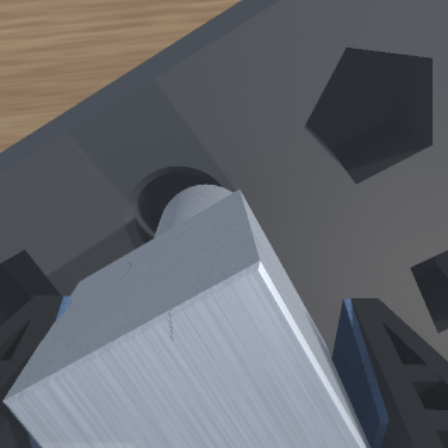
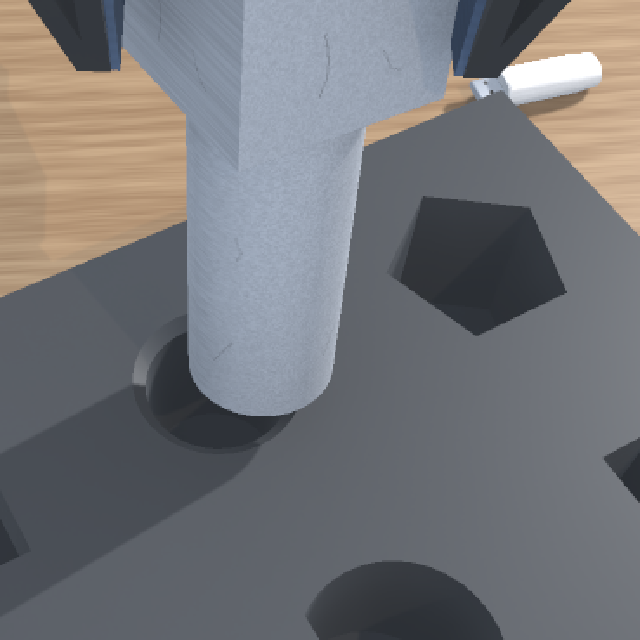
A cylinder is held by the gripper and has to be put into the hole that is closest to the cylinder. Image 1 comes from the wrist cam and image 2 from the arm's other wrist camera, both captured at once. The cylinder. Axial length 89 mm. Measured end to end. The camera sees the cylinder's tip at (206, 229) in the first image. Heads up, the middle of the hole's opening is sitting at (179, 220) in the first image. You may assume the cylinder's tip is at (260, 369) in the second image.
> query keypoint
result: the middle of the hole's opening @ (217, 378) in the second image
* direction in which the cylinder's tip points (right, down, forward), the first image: [0.01, -0.37, 0.93]
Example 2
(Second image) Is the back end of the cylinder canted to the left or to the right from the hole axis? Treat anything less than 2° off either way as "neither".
neither
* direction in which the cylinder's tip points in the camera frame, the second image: [-0.02, 0.64, 0.77]
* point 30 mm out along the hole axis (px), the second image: (223, 261)
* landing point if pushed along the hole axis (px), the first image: (205, 223)
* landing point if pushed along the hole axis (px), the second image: (258, 383)
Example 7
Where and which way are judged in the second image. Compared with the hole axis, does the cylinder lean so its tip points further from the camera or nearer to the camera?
nearer
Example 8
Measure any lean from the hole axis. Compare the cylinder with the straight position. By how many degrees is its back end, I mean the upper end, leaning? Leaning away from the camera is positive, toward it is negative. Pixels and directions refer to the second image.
+9°
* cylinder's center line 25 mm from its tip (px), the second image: (267, 249)
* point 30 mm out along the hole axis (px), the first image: (175, 276)
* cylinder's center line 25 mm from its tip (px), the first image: (205, 259)
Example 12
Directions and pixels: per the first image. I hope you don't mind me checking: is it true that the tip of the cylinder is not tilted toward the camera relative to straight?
Yes
